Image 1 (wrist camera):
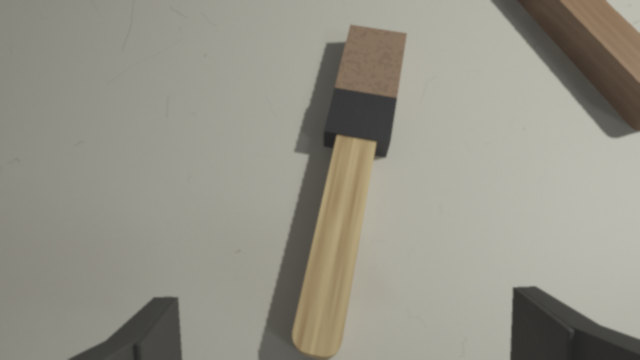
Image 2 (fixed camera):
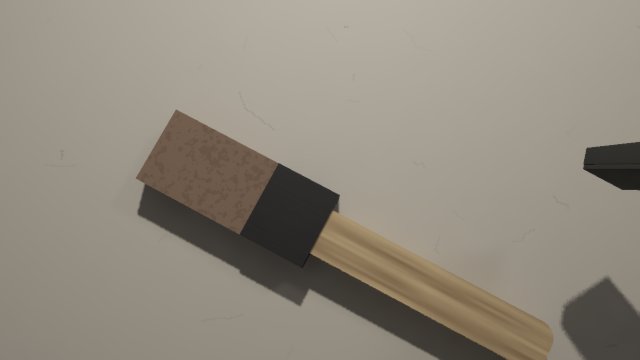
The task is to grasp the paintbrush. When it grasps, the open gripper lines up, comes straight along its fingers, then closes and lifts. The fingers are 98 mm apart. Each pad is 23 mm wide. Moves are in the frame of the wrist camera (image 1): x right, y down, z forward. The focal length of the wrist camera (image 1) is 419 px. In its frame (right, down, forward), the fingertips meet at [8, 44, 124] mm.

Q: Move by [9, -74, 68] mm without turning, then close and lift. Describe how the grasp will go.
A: It's held firmly, and lifts cleanly.

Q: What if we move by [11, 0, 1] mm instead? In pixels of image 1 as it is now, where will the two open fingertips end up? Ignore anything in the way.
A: [219, 332] and [545, 322]
